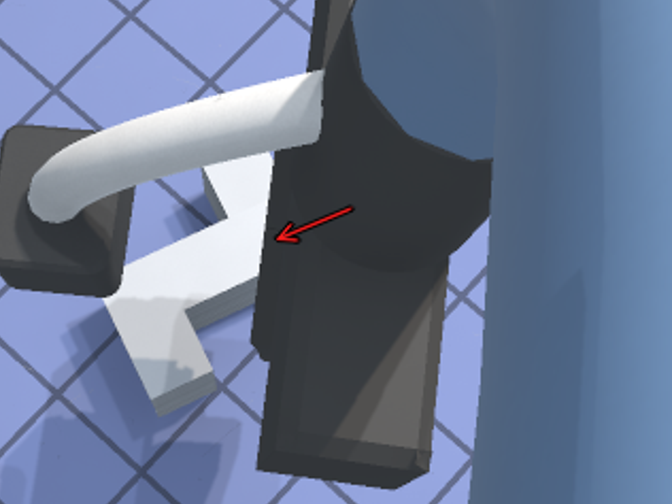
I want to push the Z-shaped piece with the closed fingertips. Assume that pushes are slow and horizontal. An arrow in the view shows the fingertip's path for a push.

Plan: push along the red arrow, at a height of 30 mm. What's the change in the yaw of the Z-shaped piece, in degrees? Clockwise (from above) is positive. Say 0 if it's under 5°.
0
